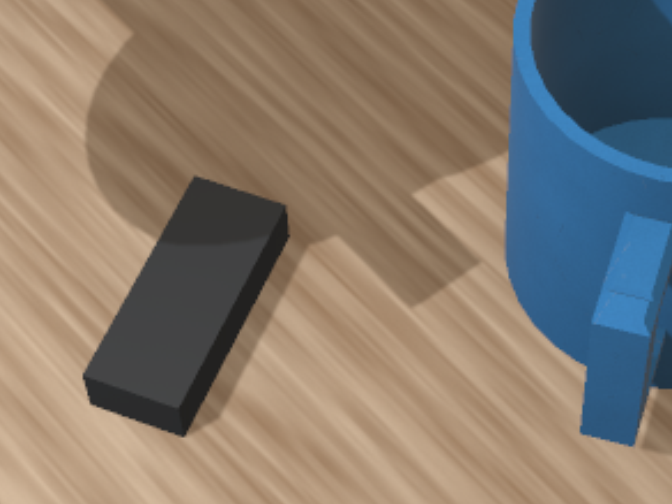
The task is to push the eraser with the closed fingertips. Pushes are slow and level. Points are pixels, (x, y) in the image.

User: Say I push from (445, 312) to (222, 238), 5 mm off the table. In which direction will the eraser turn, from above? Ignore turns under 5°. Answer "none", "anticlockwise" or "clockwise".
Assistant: anticlockwise
